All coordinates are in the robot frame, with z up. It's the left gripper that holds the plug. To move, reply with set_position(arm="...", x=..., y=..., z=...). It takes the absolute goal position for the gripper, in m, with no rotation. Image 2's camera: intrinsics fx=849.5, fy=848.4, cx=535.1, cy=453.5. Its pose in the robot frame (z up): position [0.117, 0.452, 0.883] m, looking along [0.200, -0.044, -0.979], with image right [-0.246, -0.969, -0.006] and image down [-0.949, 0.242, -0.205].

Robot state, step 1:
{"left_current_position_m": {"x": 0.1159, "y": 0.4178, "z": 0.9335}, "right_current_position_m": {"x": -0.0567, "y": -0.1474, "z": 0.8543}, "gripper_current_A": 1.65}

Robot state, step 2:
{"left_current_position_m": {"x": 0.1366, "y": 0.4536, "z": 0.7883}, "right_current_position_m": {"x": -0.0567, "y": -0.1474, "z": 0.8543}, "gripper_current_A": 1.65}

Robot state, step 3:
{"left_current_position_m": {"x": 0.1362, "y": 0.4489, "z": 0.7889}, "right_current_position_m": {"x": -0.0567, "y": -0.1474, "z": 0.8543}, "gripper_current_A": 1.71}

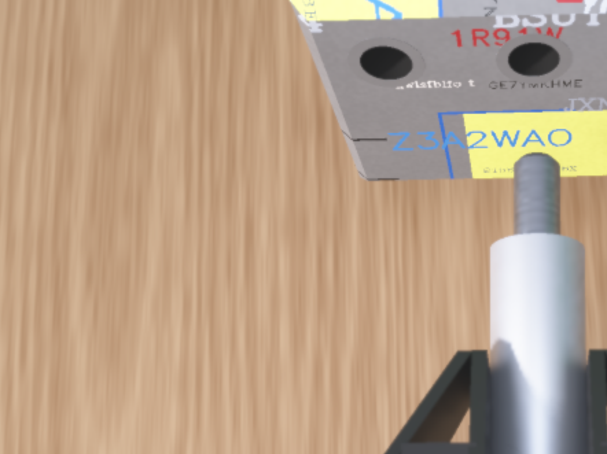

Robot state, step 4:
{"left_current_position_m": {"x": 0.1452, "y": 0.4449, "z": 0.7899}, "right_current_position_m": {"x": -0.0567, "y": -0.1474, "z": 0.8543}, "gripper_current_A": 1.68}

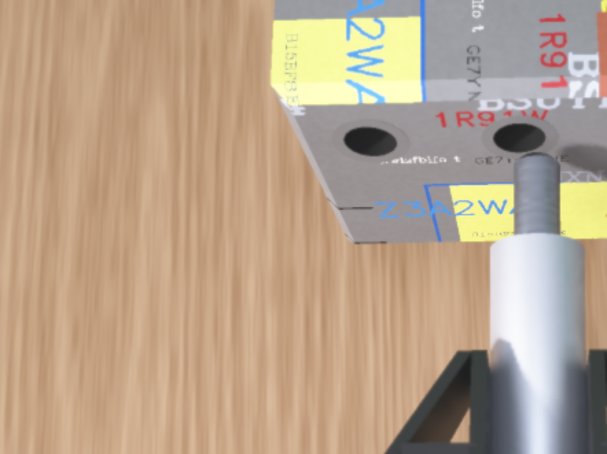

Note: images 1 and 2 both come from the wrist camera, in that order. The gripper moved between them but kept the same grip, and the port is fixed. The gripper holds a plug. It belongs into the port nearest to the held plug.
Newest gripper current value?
1.68 A

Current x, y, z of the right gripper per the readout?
{"x": -0.0567, "y": -0.1474, "z": 0.8543}
